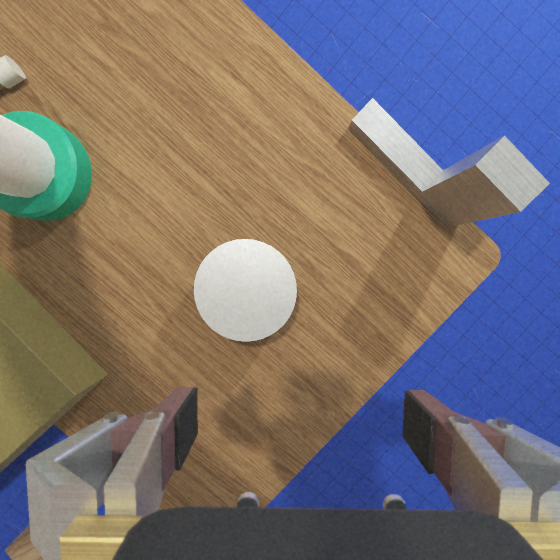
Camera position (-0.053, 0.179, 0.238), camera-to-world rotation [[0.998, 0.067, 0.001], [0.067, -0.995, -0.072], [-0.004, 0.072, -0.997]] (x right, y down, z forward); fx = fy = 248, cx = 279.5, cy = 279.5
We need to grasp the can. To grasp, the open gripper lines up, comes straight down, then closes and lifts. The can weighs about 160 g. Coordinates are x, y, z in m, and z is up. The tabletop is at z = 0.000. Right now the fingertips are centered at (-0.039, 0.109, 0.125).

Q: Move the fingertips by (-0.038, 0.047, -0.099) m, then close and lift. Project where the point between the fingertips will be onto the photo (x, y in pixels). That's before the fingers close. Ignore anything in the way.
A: (251, 287)

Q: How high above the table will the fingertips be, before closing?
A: 0.026 m

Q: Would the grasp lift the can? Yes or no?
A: Yes

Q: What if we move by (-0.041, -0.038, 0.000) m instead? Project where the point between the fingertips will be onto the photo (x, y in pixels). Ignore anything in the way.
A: (210, 481)

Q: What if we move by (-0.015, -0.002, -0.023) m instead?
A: (270, 388)
